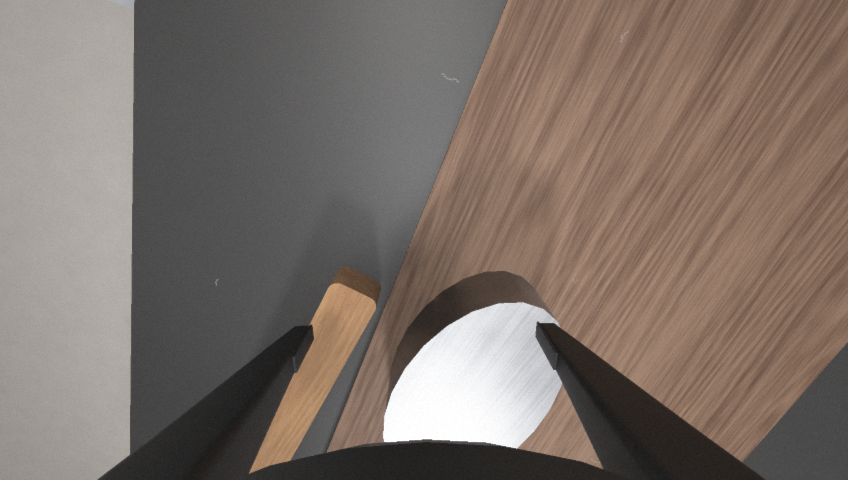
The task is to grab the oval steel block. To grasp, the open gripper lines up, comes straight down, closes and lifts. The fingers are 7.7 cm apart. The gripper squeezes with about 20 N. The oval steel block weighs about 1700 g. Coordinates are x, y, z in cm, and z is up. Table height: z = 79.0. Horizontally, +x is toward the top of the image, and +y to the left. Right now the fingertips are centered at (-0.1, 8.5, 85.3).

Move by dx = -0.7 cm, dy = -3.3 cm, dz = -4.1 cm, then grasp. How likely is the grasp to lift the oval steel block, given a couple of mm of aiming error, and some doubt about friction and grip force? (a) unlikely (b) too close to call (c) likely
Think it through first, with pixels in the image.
Open fingertips: (413, 295) and (579, 293)
Their height above the table: 2.2 cm
Way in: clear.
The fingers overlap it by 1.3 cm from their tips.
They meet a corner or a slope.
That's too steep for friction to hold.
Answer: a
